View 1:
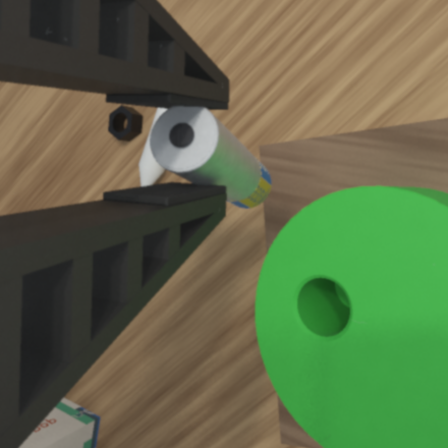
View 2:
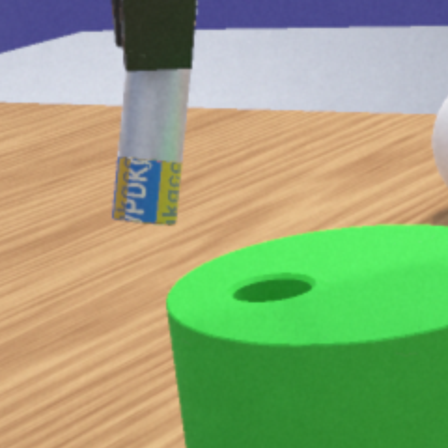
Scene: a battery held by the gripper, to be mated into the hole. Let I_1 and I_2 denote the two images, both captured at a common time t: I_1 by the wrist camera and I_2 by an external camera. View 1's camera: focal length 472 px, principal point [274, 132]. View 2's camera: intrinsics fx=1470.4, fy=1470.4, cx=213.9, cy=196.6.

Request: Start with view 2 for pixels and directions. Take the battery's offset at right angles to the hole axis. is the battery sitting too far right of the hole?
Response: no
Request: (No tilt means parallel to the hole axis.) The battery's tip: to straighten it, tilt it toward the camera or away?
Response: Away, by 13°.
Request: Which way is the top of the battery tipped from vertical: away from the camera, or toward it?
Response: away
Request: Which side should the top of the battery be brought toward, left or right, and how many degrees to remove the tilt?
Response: Left, 13°
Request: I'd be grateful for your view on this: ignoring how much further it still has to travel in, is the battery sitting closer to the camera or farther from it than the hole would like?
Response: farther
